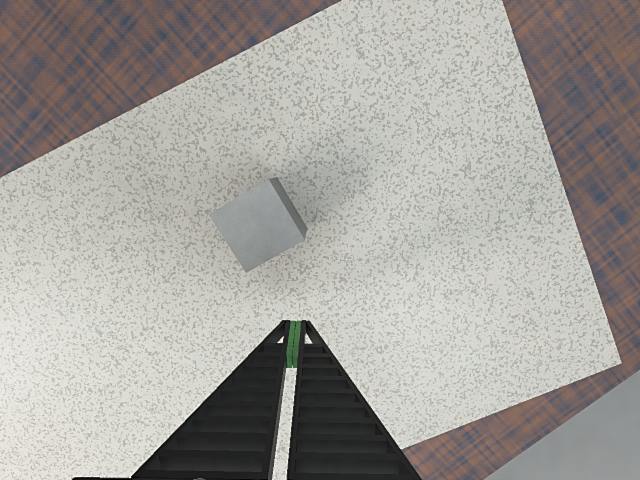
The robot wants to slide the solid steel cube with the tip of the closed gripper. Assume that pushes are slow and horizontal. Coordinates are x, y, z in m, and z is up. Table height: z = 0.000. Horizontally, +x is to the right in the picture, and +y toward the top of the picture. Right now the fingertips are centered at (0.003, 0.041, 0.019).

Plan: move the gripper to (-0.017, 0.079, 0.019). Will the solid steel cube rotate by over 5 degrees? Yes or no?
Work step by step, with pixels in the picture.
The push goes from (296, 325) to (245, 239).
In the picture, it goes mostly up.
The center of mass is at (262, 222).
The push's line passes left of the center of mass.
Pushing up, left of the center of mass, turns it clockwise.
Answer: Yes
